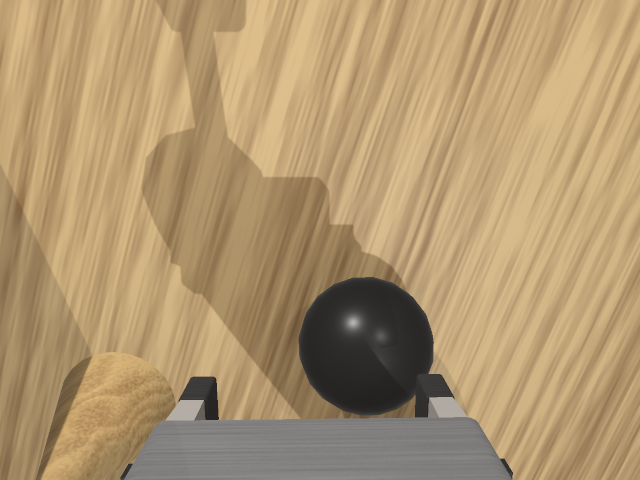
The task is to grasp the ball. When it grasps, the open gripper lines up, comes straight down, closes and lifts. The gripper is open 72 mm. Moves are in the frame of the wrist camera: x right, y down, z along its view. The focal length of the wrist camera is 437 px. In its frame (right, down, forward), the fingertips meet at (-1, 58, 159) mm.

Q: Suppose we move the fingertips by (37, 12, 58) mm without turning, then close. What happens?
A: A finger hits the ball on the way in.

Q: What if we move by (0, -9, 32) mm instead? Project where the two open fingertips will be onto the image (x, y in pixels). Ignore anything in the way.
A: (235, 351) and (399, 349)

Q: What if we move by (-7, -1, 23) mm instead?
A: (214, 376) and (387, 374)

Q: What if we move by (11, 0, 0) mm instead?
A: (248, 398) and (445, 396)

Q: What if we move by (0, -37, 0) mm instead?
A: (217, 296) and (415, 294)

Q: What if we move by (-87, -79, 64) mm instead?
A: (76, 198) and (218, 197)

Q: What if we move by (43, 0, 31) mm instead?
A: (334, 373) and (499, 371)

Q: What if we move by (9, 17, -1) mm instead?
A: (241, 446) and (439, 443)
